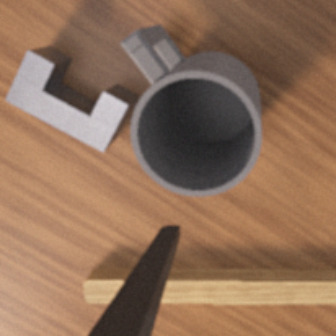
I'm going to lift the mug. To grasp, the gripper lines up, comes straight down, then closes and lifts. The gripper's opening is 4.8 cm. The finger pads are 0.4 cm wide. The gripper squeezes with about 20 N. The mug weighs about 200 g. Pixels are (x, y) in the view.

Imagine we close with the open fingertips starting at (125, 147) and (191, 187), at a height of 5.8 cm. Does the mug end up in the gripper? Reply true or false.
false
